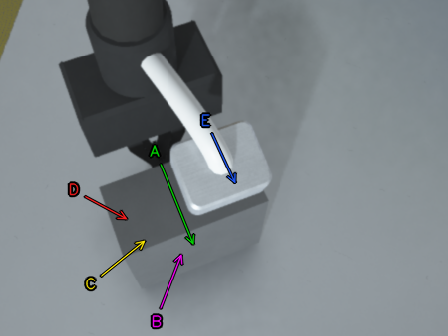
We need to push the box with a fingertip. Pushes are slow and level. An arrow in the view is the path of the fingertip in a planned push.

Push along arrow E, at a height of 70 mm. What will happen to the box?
It slides, and turns clockwise by about 25° (seen from above).
